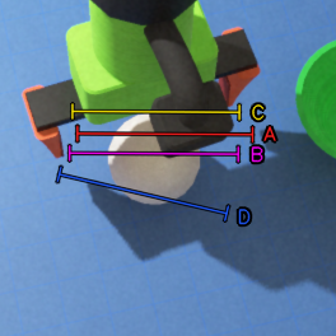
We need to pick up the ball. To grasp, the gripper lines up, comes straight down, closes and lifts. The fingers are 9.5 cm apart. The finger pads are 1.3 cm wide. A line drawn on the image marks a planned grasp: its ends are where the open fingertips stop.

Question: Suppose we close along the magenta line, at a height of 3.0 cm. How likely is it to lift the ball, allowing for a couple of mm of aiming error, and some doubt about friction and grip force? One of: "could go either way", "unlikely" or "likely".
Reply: likely
